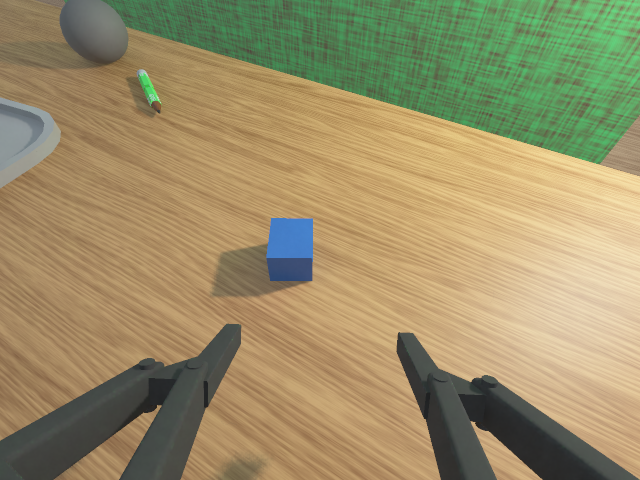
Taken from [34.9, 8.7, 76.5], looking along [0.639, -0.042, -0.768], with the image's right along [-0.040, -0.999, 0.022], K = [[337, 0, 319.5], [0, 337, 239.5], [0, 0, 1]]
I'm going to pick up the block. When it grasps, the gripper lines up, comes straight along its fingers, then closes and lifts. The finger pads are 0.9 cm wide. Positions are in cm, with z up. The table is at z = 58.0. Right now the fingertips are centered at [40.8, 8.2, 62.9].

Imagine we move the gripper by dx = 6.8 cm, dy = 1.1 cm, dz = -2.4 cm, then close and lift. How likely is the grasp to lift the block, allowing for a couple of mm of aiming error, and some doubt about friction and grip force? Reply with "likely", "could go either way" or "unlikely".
could go either way
